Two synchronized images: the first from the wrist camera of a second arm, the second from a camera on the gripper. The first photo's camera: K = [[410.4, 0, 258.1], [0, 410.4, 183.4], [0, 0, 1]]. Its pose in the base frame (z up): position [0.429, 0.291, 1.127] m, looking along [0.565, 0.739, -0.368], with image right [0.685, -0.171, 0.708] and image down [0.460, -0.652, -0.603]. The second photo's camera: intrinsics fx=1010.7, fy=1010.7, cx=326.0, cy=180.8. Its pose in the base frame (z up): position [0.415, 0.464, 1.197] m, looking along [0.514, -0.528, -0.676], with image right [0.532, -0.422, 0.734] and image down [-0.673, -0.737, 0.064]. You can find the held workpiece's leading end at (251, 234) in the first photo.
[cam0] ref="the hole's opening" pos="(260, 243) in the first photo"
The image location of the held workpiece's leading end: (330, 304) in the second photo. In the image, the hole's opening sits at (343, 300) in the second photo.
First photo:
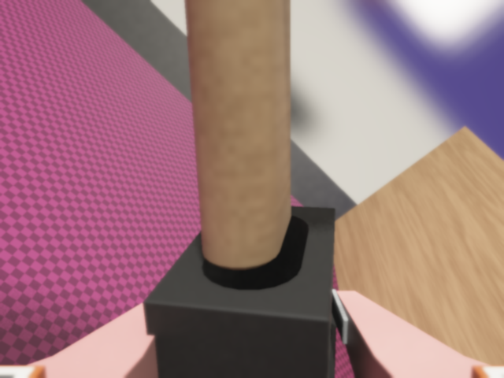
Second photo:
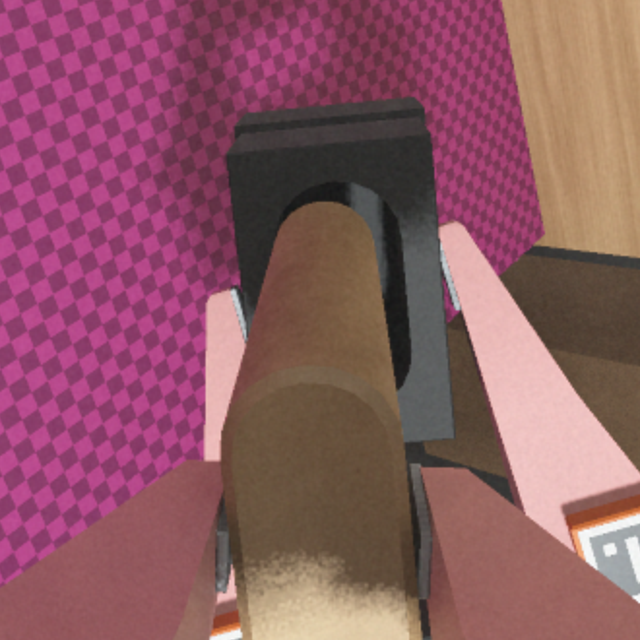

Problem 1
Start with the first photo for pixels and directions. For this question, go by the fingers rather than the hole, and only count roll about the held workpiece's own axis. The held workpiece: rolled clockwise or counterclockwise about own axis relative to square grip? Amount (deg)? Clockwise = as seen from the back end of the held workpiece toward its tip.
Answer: counterclockwise, 7°
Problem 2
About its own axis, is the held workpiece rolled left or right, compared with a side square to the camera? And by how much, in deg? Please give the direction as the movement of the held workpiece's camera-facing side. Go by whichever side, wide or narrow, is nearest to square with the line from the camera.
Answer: left, 13°
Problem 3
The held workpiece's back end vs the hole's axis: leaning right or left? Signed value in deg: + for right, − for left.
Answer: 0
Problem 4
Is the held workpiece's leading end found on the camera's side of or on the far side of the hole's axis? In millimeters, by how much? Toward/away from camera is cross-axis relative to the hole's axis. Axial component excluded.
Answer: far side, 0.5 mm
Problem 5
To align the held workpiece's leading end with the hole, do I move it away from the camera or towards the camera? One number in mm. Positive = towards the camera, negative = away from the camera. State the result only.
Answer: 0.5
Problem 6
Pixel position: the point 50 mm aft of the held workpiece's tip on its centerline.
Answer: (243, 14)
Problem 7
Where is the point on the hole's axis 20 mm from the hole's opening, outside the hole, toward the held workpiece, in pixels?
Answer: (258, 164)
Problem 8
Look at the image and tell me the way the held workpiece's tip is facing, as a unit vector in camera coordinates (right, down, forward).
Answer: [0.03, 0.95, 0.30]
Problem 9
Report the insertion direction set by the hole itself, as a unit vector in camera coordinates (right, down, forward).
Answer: [0.02, 0.95, 0.30]
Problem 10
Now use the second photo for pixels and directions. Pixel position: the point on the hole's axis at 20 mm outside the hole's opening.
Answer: (343, 336)
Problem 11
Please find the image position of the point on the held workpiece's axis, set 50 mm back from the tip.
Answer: (326, 420)
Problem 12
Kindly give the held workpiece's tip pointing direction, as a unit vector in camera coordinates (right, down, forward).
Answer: [0.01, -0.17, 0.99]
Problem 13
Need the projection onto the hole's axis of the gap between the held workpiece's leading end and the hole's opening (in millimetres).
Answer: 2.2 mm
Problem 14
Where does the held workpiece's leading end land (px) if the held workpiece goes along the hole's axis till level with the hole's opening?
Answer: (330, 301)
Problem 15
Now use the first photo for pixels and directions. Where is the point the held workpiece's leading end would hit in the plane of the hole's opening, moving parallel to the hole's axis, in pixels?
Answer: (251, 243)
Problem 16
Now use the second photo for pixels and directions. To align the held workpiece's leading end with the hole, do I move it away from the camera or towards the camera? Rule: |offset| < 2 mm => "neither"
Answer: neither
